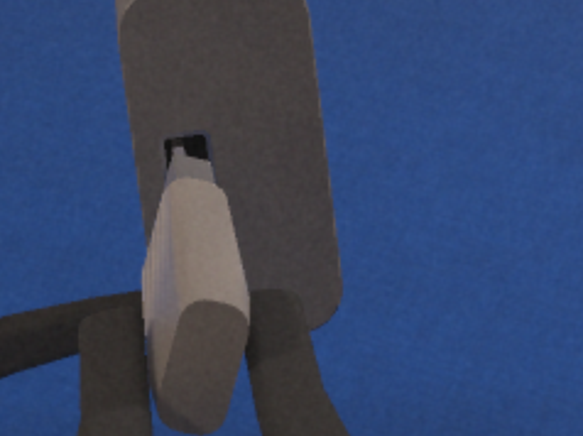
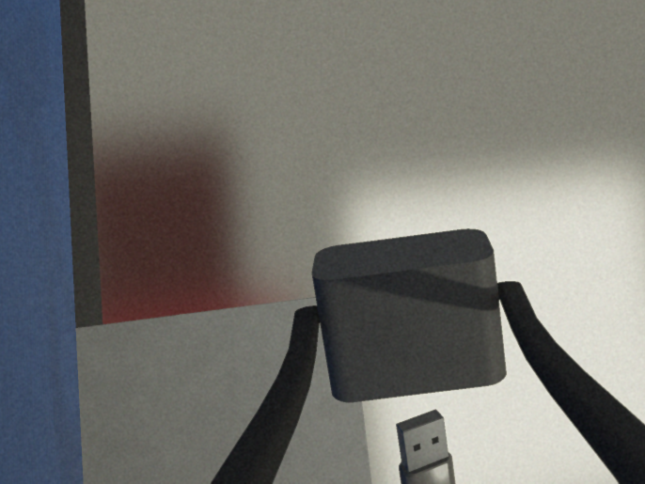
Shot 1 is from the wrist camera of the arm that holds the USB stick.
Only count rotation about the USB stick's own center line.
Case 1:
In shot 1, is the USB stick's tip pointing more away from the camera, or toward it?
away
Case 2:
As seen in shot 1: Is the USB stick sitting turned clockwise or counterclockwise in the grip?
clockwise
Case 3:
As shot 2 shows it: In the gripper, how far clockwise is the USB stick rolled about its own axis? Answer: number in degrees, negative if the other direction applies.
-22
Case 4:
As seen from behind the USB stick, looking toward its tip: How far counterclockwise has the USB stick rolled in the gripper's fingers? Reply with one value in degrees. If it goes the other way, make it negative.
-22
